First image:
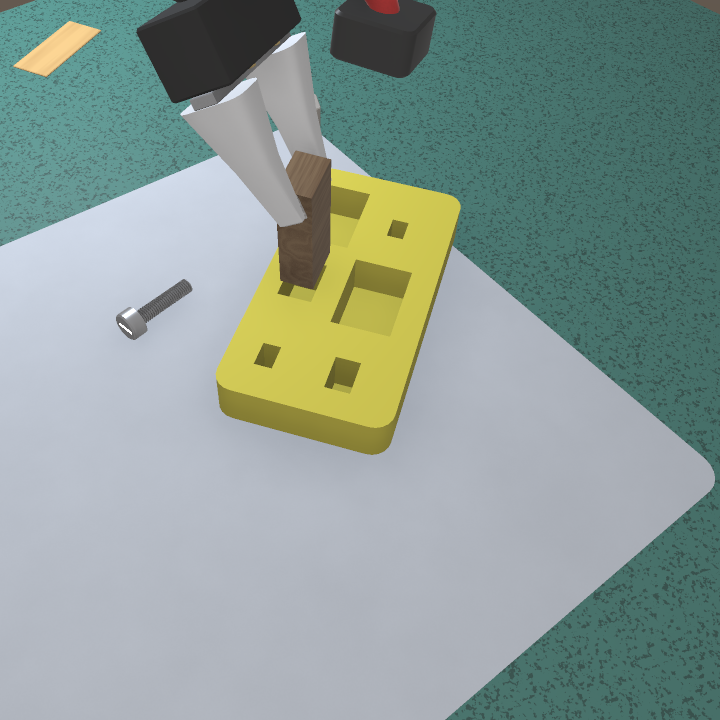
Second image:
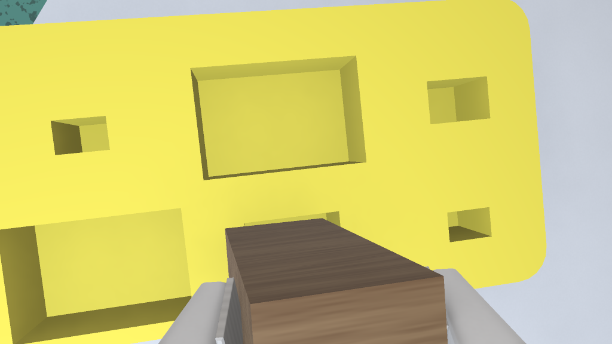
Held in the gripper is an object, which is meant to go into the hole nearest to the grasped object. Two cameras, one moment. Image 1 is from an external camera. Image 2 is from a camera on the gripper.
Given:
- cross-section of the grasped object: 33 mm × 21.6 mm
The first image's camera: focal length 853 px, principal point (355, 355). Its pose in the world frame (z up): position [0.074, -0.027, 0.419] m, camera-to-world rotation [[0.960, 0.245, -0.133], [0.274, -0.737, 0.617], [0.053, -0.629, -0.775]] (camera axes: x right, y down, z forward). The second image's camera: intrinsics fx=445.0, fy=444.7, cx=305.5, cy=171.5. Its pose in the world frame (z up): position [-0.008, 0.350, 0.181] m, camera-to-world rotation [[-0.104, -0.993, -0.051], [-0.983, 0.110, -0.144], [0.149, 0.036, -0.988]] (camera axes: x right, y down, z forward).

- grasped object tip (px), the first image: (305, 266)
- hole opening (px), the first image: (302, 279)
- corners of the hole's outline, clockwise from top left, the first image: (294, 257), (326, 265), (310, 302), (277, 293)
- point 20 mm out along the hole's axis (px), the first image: (302, 256)
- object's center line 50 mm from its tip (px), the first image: (304, 210)
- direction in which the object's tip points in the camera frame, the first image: [-0.03, 0.57, 0.82]
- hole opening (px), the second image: (295, 248)
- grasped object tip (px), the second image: (277, 255)
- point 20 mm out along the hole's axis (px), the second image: (303, 261)
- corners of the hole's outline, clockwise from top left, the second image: (243, 223), (338, 211), (345, 272), (250, 286)
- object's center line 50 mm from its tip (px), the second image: (313, 300)
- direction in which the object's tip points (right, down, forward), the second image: [-0.23, -0.02, 0.97]
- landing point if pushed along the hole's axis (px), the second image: (275, 251)
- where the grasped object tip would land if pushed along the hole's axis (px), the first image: (305, 272)
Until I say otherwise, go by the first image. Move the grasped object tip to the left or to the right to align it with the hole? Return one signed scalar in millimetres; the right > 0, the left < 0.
-1.9
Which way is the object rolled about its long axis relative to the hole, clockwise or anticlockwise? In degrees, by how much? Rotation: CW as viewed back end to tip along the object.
clockwise, 2°
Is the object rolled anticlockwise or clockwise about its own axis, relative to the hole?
clockwise
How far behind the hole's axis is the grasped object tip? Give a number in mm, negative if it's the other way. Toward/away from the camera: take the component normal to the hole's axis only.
6.6
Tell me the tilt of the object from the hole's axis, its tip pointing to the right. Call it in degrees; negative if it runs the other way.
1
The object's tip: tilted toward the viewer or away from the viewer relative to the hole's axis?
away
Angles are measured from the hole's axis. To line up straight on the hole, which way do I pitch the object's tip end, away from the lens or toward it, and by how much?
Toward the lens, 4°
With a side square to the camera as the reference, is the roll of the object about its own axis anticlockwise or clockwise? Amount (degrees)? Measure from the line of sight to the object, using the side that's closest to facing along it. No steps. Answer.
clockwise, 21°
